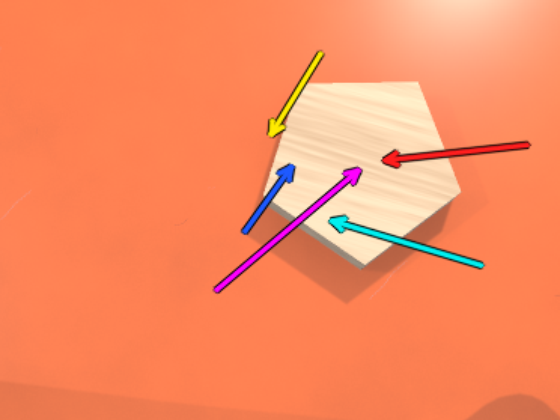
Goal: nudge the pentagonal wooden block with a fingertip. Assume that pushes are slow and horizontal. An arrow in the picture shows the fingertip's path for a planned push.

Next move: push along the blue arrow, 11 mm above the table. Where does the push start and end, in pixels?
From [244, 231] to [291, 167]

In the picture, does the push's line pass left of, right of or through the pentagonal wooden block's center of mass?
Left of it

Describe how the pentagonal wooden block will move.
It slides, and turns clockwise by about 20° (seen from above).
